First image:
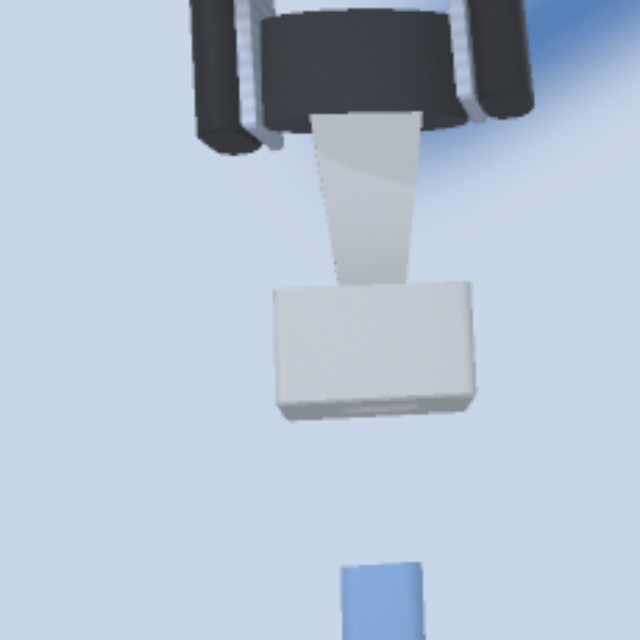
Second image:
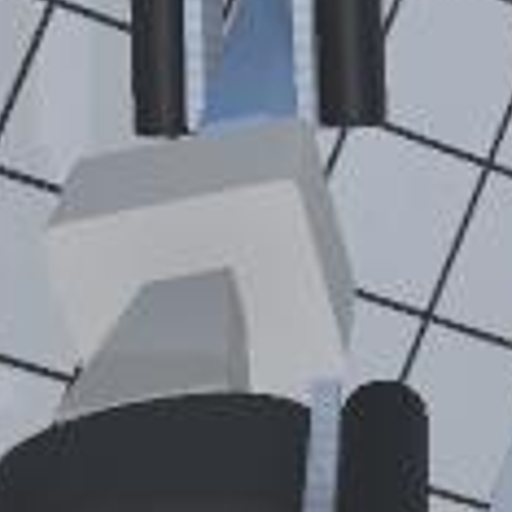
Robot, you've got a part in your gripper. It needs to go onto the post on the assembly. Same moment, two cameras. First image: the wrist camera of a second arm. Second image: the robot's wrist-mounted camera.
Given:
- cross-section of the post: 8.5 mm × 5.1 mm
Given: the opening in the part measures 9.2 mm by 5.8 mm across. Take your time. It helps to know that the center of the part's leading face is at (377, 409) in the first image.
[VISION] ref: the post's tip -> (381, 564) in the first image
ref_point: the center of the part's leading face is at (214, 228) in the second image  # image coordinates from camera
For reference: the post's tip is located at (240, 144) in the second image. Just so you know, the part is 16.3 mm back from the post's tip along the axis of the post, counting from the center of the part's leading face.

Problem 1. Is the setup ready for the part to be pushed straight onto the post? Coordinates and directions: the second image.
Yes. It's lined up and straight, so push it straight on.
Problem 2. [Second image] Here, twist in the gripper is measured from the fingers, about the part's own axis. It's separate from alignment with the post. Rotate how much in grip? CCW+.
-14°
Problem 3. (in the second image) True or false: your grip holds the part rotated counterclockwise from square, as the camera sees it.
True
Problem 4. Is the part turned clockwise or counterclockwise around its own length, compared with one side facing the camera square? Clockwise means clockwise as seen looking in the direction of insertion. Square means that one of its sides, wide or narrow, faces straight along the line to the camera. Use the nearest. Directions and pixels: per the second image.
counterclockwise
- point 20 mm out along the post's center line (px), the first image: (374, 375)
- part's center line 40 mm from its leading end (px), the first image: (364, 58)
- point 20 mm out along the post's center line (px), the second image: (211, 250)
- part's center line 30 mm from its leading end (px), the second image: (159, 431)
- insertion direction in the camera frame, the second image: [0.06, -0.26, 0.96]
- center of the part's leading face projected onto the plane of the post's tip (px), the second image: (238, 143)
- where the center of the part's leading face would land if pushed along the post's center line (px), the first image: (383, 564)
